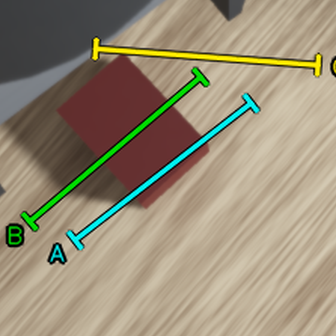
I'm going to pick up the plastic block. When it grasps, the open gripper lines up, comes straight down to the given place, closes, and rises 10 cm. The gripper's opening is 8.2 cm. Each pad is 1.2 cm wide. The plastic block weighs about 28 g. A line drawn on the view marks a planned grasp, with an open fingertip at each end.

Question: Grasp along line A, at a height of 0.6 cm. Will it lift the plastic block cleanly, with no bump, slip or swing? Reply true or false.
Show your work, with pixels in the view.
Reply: Open fingertips: [75, 240] and [251, 103]
Way in: clear.
The fingers overlap it by 1.4 cm from their tips.
Width at the pads: 3.2 cm
Once gripped, the pads press on it head-on.
Weight: about 28 g
Center of mass: [134, 131], 1.9 cm horizontally from the middle of where it's gripped
The pads can hold that.
Answer: true
